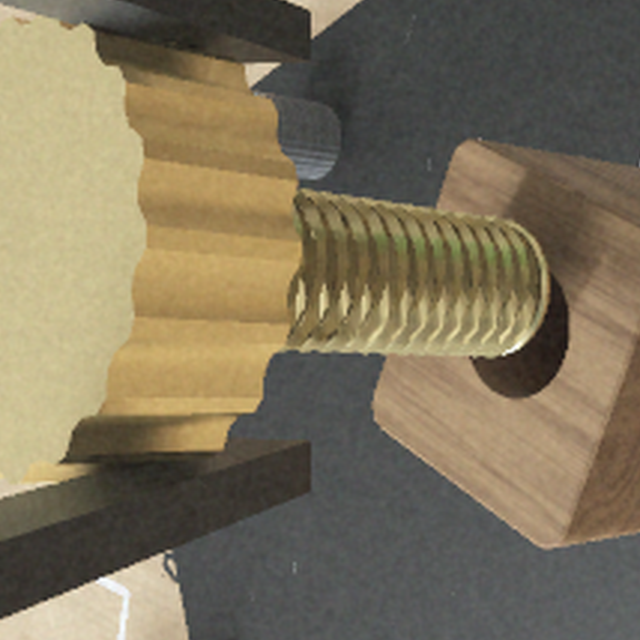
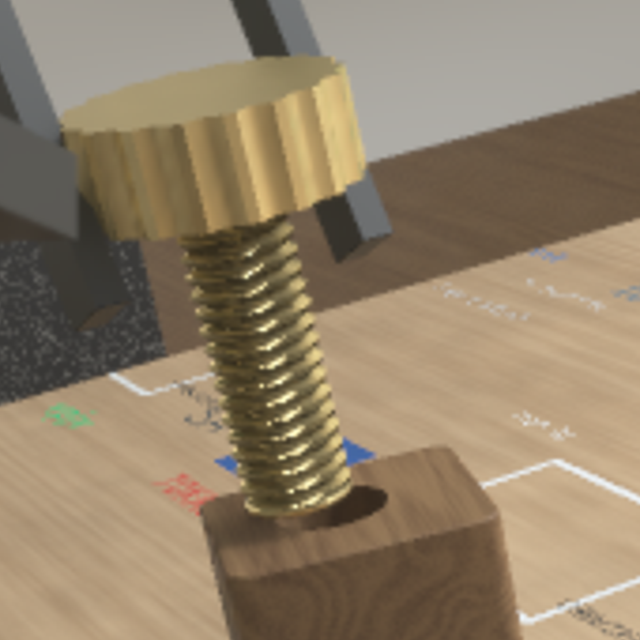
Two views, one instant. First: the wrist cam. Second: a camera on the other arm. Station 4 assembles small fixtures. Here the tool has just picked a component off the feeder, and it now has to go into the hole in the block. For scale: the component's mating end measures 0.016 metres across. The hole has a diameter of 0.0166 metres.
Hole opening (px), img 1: (516, 327)
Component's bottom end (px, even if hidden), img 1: (501, 288)
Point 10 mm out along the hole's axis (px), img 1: (454, 326)
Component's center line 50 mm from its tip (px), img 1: (98, 252)
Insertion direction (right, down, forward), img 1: [0.61, 0.06, 0.79]
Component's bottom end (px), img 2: (299, 497)
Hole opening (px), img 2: (331, 507)
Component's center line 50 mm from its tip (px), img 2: (214, 150)
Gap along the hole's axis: 3.1 mm
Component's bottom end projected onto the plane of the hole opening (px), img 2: (303, 517)
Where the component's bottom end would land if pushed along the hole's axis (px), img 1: (520, 289)
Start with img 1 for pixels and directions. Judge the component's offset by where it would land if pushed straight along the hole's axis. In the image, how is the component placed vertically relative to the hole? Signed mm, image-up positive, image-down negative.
+4.5 mm
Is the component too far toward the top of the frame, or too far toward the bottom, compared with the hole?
Too far toward the top
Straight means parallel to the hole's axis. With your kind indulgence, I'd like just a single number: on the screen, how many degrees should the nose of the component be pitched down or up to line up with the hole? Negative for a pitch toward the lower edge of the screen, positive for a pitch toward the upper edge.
+2°
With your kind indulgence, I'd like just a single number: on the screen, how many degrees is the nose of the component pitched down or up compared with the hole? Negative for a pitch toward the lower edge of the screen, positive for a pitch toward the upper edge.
-2°
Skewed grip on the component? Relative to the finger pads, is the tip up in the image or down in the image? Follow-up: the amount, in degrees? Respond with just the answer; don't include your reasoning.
Down, 5 degrees
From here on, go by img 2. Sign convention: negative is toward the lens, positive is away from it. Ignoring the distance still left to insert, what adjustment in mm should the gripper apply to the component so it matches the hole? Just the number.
1.8
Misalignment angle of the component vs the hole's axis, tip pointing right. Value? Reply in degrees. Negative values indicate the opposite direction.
1
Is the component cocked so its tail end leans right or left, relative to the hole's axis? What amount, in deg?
Left, 1 degree
